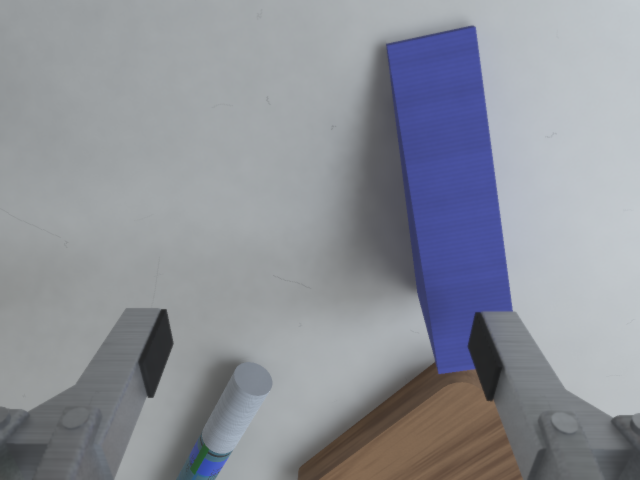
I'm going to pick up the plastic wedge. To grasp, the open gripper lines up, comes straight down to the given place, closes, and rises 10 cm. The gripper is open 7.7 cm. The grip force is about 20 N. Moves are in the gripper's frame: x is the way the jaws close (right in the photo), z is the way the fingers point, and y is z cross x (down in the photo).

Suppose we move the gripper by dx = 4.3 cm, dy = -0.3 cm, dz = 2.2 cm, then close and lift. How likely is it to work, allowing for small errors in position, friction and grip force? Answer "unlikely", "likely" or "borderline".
borderline

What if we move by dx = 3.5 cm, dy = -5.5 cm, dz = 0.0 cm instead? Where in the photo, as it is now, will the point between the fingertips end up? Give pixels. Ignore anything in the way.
(501, 120)

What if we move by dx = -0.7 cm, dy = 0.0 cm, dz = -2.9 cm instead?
(285, 422)

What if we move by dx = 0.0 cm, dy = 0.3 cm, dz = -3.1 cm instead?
(319, 438)

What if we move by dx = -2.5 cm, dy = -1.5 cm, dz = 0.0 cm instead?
(218, 279)

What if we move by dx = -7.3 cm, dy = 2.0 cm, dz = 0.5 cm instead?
(65, 365)

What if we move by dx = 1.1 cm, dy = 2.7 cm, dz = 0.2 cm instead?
(356, 392)
